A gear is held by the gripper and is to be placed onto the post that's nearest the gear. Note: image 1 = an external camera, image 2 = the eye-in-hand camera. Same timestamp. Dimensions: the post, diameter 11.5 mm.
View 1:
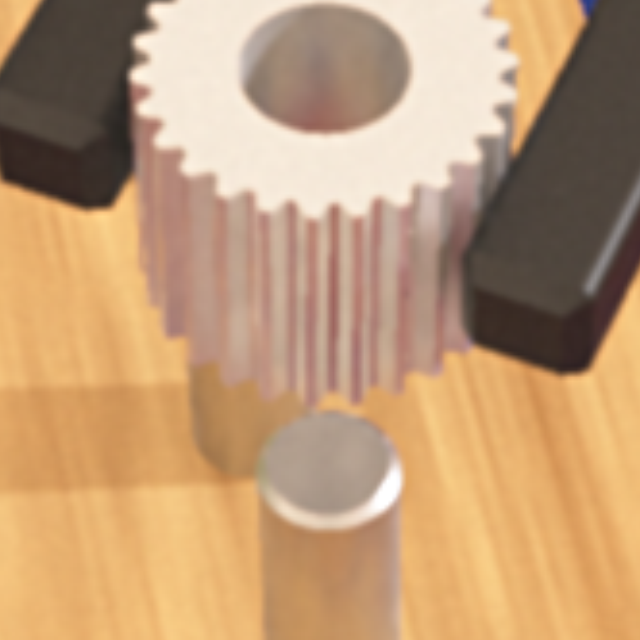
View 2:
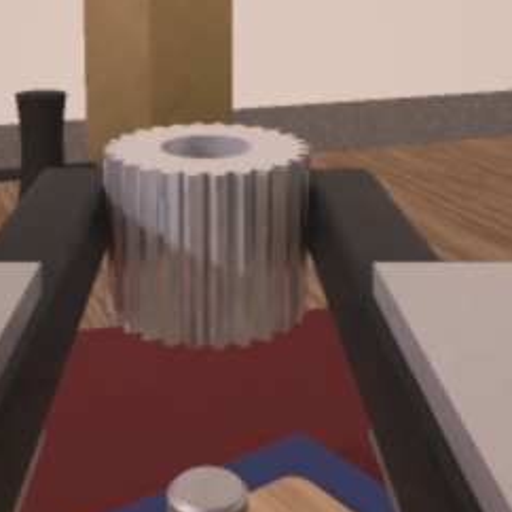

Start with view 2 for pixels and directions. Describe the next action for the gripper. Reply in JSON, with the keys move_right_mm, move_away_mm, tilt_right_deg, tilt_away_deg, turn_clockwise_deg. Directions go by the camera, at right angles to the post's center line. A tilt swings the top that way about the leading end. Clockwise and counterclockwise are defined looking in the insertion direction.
{"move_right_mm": 0.0, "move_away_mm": -0.3, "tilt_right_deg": 0, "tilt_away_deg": 2, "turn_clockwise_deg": 0}
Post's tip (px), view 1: (328, 463)
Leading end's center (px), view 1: (323, 260)
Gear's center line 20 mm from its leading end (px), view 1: (324, 87)
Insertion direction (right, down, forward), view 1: [0.03, 0.57, 0.82]
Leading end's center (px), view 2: (207, 301)
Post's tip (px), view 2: (207, 487)
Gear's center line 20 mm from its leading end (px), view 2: (207, 161)
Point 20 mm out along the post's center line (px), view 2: (207, 354)
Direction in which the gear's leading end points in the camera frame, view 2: [0.00, 0.99, 0.17]
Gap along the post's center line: 27.5 mm
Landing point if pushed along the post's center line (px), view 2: (207, 485)
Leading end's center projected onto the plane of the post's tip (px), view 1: (327, 466)
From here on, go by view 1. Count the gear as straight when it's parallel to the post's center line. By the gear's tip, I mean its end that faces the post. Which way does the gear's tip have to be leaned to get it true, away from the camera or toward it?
Away
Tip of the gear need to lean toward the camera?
No
